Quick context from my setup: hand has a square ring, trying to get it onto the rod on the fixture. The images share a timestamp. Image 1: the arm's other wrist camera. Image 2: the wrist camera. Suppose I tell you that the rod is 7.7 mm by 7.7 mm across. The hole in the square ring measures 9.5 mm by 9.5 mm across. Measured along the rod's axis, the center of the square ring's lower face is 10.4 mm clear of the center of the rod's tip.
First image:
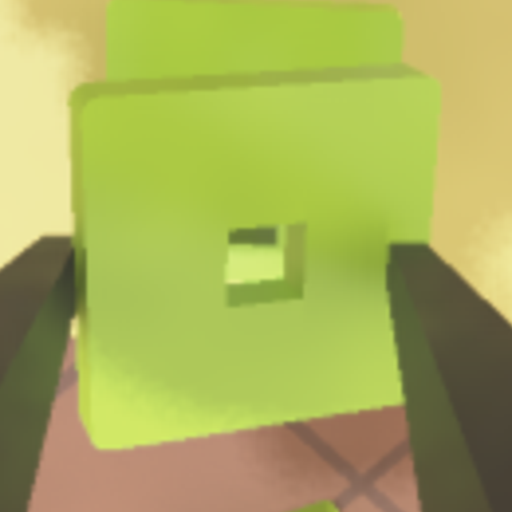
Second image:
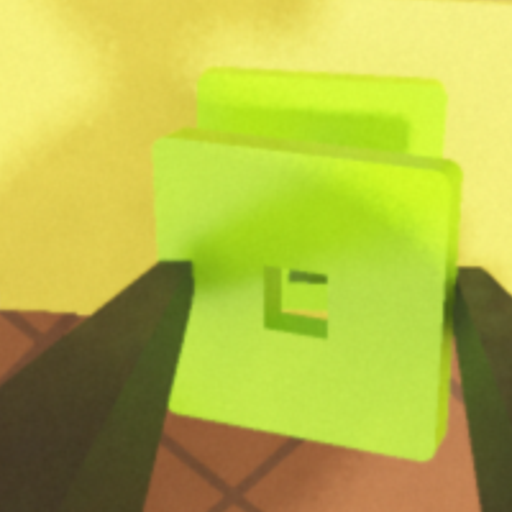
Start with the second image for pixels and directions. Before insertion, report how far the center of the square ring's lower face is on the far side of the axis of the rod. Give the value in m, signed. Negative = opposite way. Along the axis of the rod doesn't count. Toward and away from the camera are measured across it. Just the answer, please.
0.0000

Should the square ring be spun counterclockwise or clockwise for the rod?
Clockwise

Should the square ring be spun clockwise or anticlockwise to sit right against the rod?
clockwise

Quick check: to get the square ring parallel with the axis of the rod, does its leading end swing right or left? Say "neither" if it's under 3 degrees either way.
Left

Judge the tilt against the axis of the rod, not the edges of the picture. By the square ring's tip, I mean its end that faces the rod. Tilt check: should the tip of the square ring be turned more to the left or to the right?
left
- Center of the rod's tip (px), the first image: [248, 216]
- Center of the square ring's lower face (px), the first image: [247, 245]
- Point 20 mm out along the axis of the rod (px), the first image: [246, 275]
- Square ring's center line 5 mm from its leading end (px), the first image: [261, 260]
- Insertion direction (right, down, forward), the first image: [-0.03, -0.40, 0.92]
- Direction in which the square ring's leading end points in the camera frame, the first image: [-0.37, -0.39, 0.84]
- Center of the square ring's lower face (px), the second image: [313, 285]
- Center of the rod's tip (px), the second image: [314, 259]
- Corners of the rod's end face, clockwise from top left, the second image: [289, 234], [341, 236], [339, 284], [288, 282]
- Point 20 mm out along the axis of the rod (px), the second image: [311, 312]
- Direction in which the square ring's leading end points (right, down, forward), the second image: [0.31, -0.37, 0.87]
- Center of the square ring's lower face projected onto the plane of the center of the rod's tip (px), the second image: [314, 259]
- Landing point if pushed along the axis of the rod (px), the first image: [248, 216]
